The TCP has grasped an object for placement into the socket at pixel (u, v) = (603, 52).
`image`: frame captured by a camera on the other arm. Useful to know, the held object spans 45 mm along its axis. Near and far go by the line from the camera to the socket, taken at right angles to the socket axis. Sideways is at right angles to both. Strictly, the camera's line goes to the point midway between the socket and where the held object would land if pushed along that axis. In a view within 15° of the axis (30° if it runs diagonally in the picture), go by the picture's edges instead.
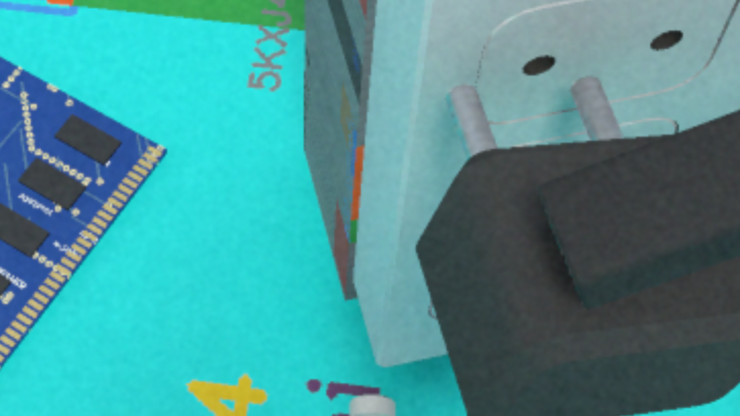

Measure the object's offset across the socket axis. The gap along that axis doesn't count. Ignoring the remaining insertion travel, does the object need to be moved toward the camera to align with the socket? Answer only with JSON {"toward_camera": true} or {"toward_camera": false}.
{"toward_camera": false}
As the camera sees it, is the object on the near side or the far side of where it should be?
the near side
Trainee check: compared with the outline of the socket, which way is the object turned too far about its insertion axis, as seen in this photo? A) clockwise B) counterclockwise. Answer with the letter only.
A
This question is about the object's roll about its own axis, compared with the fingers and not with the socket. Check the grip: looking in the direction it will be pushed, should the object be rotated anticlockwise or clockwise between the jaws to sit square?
It should be rotated anticlockwise between the jaws.
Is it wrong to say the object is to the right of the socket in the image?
Yes
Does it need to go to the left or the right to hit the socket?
right
